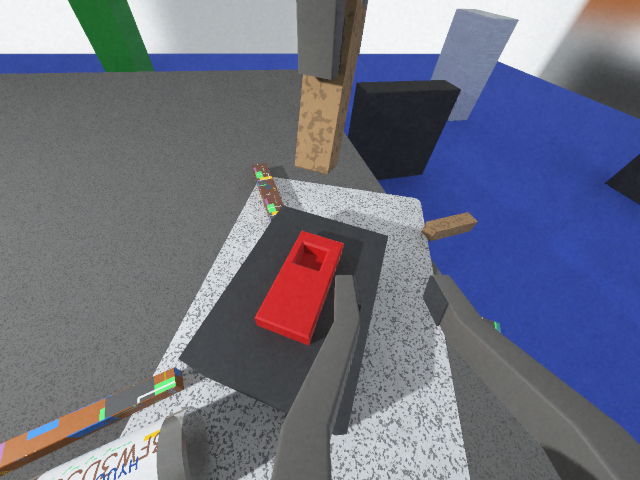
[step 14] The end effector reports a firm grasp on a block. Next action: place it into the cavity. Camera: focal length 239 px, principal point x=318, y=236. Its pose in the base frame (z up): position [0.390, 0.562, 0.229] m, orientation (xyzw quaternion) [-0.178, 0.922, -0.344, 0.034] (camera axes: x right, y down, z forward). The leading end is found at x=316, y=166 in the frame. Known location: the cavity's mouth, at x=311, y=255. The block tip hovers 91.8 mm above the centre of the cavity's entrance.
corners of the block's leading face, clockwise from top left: x=296, y=166, x=308, y=159, x=335, y=166, x=326, y=174
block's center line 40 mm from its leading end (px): x=327, y=91
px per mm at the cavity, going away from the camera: 0.9
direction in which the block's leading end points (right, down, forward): [-0.14, 0.82, 0.55]
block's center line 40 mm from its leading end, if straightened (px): x=321, y=95
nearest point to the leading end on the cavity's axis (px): x=317, y=168
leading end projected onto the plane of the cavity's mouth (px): x=311, y=254

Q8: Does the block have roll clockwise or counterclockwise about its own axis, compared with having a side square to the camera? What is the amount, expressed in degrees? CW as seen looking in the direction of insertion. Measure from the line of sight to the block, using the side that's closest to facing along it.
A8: clockwise, 17 deg

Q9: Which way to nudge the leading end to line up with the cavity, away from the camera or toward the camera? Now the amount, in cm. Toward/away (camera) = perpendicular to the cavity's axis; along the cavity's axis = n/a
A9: toward, 0.18 cm

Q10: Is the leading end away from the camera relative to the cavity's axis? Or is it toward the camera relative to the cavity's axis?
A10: away

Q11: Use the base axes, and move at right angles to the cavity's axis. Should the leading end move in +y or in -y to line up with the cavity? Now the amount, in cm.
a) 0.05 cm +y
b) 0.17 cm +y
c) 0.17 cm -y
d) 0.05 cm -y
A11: b

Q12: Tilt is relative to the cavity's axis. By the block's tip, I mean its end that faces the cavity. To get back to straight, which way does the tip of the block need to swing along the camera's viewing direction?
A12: Away from the camera

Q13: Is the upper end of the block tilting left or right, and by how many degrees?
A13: Right, 5 degrees

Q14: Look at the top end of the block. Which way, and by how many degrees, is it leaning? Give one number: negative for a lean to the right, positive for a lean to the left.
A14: -5°

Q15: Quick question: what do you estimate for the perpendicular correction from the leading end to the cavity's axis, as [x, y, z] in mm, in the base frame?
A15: [-0.9, 1.7, 0.0]

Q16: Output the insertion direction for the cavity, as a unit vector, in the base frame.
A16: [0.00, 0.00, -1.00]
